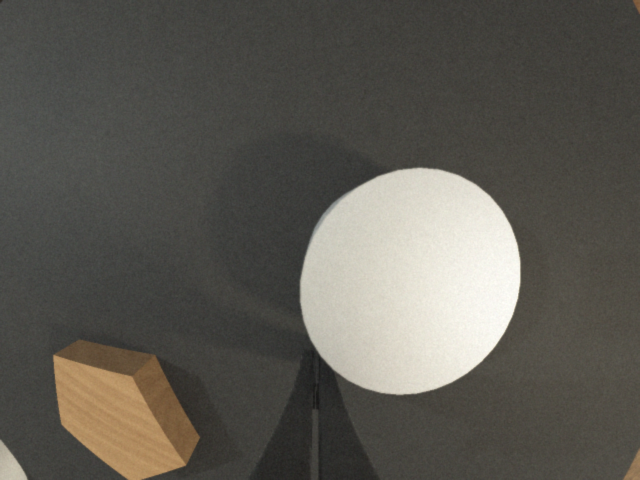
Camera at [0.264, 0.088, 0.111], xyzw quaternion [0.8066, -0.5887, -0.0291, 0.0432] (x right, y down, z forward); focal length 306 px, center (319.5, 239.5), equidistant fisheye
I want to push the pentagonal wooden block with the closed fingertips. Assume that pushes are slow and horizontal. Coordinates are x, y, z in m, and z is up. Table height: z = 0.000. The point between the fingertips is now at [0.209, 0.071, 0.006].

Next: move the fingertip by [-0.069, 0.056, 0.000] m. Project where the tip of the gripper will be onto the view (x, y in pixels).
[164, 433]

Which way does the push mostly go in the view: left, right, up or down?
left

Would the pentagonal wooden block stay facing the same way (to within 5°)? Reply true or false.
false

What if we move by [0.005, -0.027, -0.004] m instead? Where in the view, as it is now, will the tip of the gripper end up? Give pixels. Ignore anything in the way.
[383, 361]

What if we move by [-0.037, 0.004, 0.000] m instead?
[282, 425]
